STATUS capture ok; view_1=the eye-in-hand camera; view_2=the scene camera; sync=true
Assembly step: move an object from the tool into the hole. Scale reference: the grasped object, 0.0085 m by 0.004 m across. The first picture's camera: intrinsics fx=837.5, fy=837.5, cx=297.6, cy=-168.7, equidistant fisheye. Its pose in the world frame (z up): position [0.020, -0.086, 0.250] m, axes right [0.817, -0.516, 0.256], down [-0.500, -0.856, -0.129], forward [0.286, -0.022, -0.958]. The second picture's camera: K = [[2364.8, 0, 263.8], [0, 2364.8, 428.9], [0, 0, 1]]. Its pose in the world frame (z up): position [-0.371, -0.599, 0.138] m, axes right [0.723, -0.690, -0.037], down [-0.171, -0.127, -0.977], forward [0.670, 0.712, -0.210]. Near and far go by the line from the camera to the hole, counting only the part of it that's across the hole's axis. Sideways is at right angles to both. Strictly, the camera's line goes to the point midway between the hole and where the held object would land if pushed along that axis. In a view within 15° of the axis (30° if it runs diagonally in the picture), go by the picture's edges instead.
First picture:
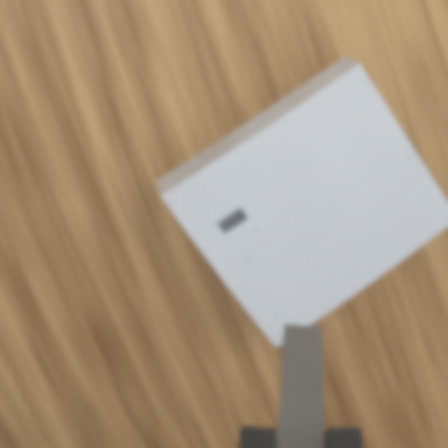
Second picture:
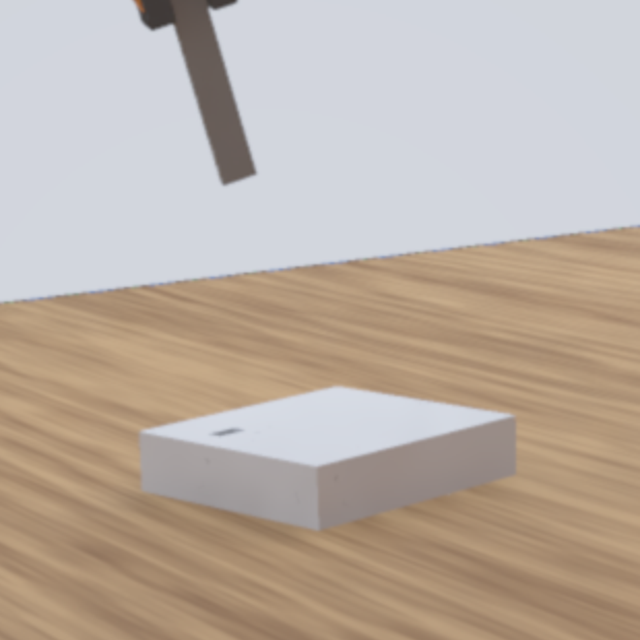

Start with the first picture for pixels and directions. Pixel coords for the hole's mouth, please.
(232, 220)
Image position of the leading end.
(302, 332)
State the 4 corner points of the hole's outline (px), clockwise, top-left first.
(216, 223), (240, 207), (248, 218), (224, 234)
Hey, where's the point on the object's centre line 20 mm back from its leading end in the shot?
(301, 383)
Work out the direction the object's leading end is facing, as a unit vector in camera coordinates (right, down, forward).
[0.01, 0.01, 1.00]
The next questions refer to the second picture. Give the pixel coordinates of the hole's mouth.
(227, 432)
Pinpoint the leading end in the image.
(238, 178)
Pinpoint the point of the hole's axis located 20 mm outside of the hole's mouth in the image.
(224, 352)
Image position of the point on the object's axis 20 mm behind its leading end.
(215, 99)
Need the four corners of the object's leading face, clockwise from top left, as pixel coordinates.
(220, 182), (253, 170), (257, 174), (223, 185)
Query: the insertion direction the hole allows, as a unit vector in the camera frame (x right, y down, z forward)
[0.04, 0.98, 0.21]
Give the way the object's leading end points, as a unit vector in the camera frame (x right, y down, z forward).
[0.27, 0.89, 0.37]
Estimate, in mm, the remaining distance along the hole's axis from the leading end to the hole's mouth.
63.0 mm
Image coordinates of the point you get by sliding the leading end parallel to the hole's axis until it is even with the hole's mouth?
(248, 436)
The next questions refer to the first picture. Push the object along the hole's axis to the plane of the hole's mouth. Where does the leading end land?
(246, 241)
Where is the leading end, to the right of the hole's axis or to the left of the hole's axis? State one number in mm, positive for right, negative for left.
0.4
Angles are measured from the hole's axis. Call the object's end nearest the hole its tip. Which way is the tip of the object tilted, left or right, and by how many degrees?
Right, 17.1 degrees
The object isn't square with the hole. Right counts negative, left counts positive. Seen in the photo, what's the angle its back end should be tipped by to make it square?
-17.1°
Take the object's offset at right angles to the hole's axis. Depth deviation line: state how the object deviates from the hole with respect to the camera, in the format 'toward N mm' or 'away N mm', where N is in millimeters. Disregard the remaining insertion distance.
away 8.1 mm
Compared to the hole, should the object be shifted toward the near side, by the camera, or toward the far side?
Toward the near side, 8.1 mm.
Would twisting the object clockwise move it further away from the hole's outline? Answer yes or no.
Yes
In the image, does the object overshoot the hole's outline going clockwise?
Yes.
